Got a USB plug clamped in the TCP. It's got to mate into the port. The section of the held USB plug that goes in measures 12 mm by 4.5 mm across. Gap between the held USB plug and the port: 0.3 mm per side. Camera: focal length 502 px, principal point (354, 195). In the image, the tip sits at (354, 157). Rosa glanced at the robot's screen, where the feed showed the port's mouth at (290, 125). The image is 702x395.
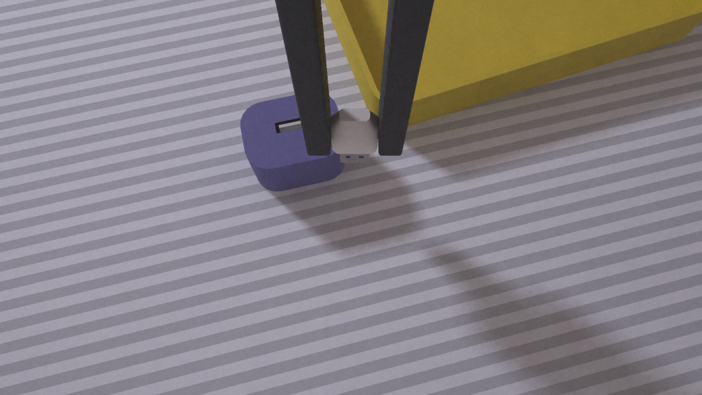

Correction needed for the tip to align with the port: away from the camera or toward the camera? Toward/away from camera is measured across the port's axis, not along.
away

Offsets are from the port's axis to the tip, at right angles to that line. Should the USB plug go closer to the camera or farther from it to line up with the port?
Farther

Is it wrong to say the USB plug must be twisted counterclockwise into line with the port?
No

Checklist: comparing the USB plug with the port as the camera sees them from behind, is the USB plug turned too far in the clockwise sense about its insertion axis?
Yes

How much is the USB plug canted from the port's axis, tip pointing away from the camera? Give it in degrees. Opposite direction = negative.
0

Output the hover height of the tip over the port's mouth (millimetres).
2.1 mm

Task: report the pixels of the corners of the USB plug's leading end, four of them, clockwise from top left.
(340, 152), (369, 152), (369, 162), (340, 162)

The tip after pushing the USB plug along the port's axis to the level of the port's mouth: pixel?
(354, 159)
